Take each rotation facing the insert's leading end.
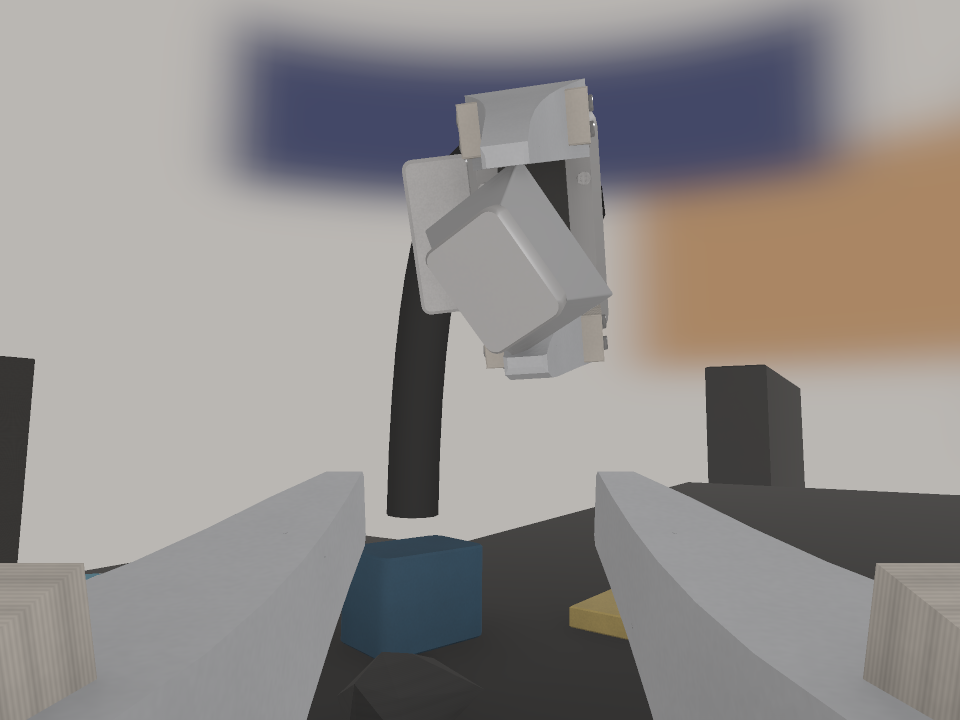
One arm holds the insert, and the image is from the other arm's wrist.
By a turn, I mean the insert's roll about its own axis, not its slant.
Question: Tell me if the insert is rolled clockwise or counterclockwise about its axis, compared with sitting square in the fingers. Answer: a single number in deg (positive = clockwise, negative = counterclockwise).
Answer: -30
